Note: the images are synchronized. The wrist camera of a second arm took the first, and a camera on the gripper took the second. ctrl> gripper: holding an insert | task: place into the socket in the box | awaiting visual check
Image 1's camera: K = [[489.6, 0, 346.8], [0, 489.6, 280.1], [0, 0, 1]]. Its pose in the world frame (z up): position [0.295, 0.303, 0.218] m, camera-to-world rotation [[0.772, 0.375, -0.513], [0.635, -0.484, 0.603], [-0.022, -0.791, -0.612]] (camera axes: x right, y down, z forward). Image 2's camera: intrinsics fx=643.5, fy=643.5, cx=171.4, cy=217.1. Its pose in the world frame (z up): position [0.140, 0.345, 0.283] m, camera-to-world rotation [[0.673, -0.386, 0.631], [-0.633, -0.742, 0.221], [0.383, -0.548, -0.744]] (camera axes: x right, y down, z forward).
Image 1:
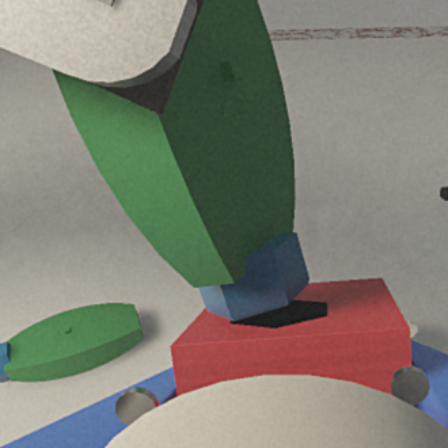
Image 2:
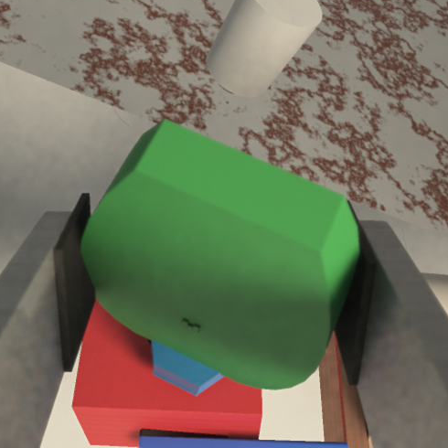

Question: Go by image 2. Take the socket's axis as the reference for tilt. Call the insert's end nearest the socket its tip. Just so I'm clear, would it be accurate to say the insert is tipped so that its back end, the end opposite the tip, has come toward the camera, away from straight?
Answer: Yes
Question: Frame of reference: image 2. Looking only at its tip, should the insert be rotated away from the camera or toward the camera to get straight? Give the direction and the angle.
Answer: Toward the camera, 11°
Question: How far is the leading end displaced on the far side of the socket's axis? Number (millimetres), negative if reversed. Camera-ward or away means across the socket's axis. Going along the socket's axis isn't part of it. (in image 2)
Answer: -4.1
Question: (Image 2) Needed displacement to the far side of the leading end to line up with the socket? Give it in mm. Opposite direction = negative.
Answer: +4.1
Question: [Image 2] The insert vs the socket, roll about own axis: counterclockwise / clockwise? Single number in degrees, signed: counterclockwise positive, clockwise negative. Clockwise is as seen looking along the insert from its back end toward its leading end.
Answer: -22
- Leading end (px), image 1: (260, 298)
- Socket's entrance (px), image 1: (280, 312)
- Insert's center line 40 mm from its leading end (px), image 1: (197, 102)
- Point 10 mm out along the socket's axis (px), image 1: (276, 266)
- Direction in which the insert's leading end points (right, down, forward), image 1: [0.23, 0.92, 0.32]
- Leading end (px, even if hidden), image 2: (191, 349)
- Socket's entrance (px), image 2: (192, 340)
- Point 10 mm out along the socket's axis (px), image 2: (191, 321)
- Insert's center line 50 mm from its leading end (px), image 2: (213, 273)
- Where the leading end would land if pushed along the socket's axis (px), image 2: (191, 355)
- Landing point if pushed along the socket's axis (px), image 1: (261, 313)
